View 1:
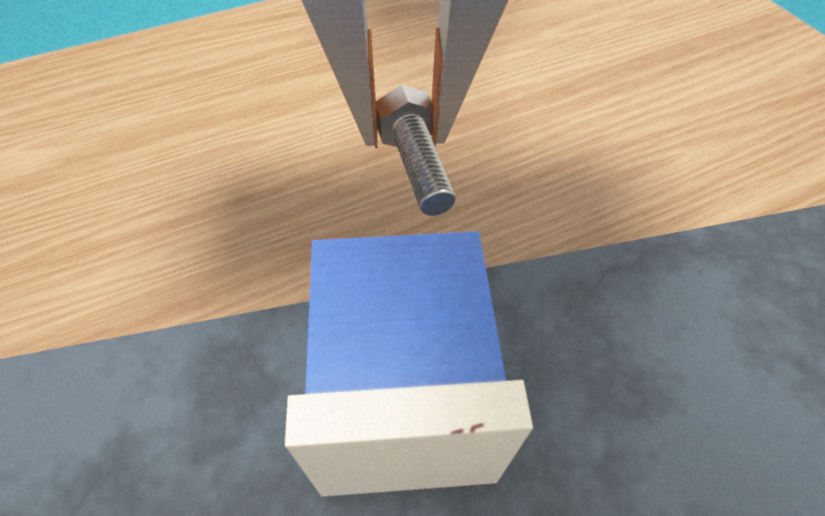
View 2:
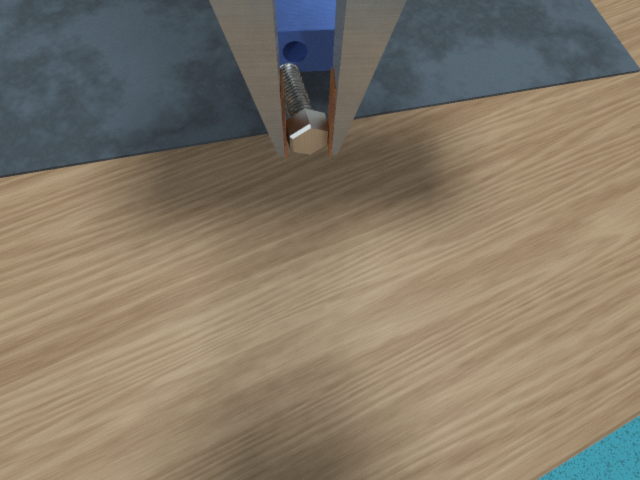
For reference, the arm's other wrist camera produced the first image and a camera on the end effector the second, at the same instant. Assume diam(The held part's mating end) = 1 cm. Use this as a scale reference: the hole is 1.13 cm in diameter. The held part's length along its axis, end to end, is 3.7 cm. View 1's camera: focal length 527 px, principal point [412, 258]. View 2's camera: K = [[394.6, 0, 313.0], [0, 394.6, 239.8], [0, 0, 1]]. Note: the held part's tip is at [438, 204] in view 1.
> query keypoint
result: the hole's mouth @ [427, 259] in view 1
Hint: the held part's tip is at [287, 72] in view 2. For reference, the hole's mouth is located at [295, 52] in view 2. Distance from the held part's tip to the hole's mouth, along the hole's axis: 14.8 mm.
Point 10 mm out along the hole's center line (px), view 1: [423, 227]
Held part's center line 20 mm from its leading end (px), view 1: [416, 149]
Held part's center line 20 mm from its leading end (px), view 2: [299, 107]
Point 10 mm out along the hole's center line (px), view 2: [296, 68]
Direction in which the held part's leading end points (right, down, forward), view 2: [-0.27, -0.88, 0.40]
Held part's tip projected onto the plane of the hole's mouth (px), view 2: [285, 46]
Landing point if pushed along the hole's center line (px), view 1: [444, 251]
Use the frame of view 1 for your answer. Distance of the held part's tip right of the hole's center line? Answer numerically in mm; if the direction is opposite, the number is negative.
4.4
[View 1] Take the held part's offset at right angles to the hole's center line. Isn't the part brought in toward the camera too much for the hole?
Yes
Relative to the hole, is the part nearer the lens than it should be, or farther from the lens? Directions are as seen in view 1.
Nearer
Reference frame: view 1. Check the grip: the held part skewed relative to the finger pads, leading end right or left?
Right
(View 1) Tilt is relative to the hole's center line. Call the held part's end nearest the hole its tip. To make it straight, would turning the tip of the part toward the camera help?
Yes
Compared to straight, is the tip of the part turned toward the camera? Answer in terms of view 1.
No
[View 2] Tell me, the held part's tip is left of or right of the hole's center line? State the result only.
Left
